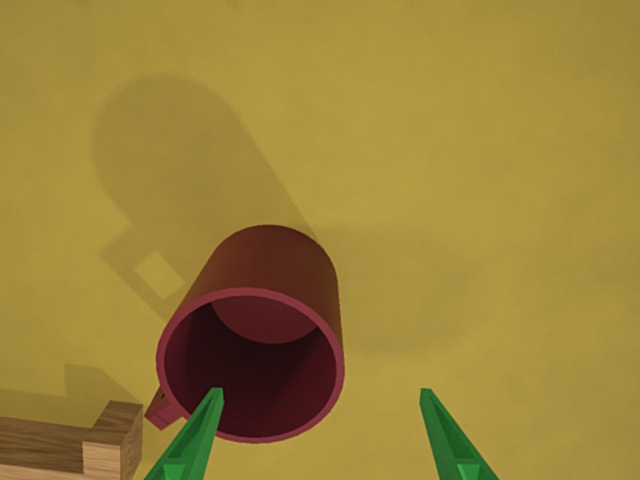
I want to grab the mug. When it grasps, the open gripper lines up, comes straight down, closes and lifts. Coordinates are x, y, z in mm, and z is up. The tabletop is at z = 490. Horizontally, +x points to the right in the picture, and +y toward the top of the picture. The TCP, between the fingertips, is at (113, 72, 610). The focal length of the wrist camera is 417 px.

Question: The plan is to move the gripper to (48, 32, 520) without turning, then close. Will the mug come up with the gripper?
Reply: Yes.
